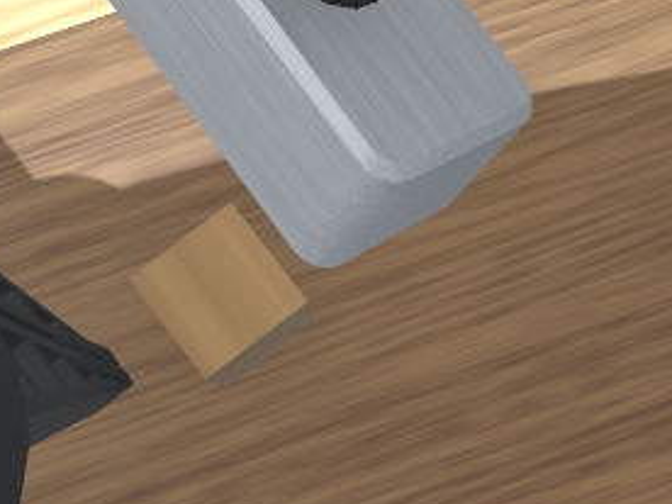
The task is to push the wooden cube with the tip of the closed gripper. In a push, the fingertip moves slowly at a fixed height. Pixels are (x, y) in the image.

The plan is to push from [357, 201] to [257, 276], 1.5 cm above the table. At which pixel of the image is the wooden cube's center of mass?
[228, 301]

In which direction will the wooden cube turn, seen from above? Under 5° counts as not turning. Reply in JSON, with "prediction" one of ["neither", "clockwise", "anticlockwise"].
{"prediction": "neither"}
